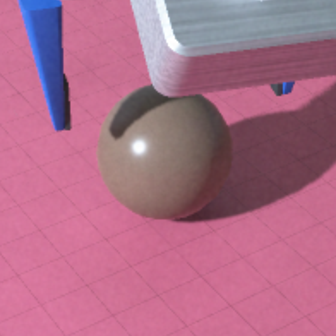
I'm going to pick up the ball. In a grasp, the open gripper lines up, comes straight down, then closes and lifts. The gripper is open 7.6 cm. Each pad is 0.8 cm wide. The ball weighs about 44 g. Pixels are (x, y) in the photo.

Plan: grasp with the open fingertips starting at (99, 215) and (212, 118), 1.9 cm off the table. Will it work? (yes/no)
yes
